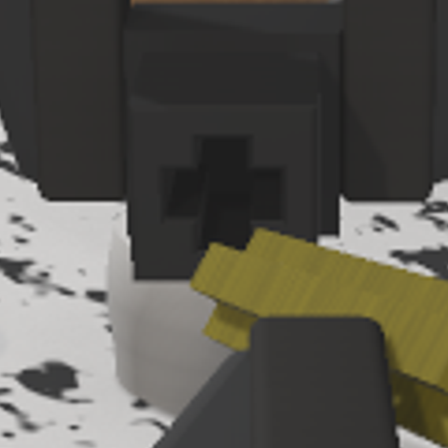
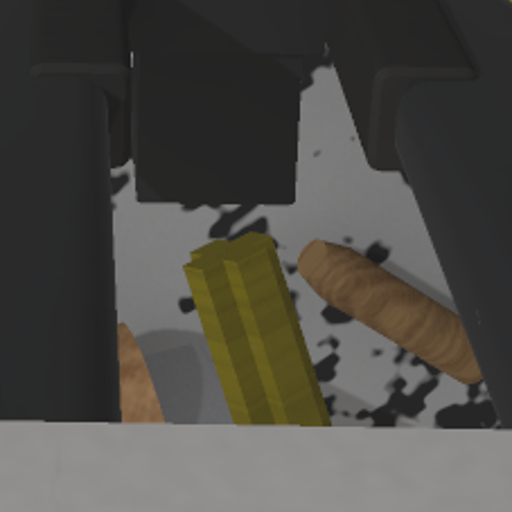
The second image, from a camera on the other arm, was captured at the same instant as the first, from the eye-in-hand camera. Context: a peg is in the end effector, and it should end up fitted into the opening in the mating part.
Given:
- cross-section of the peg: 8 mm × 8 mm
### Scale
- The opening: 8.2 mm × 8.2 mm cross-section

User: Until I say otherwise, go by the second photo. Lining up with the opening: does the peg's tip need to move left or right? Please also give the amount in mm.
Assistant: left, 1.9 mm
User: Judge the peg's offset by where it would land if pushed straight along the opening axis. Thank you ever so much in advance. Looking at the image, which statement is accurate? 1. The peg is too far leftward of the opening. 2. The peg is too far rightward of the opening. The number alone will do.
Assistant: 2
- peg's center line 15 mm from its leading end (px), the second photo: (276, 403)
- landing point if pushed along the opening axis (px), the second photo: (231, 152)
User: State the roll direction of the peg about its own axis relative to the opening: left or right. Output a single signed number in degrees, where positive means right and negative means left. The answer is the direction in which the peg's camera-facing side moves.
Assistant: +31
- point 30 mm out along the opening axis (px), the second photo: (198, 458)
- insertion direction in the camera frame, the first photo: [0.08, -0.35, 0.93]
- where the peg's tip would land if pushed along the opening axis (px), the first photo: (255, 243)
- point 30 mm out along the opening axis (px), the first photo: (199, 353)
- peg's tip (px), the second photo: (226, 250)
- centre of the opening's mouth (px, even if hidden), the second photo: (208, 169)
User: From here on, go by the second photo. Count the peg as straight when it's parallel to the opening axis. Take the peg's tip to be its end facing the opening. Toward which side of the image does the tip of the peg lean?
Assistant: Left
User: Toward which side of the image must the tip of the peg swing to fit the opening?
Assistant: Right
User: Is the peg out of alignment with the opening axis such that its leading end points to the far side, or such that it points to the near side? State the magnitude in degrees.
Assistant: far side, 12 degrees
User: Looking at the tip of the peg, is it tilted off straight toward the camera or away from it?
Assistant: Away
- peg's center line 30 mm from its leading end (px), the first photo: (400, 347)
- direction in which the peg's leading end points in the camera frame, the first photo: [-0.23, -0.11, 0.97]
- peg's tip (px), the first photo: (250, 292)
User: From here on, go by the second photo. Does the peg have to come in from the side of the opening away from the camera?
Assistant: Yes
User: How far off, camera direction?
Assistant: 3.7 mm too far from the camera.
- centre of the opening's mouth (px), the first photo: (223, 196)
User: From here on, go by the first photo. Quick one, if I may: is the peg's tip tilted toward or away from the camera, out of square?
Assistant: Away
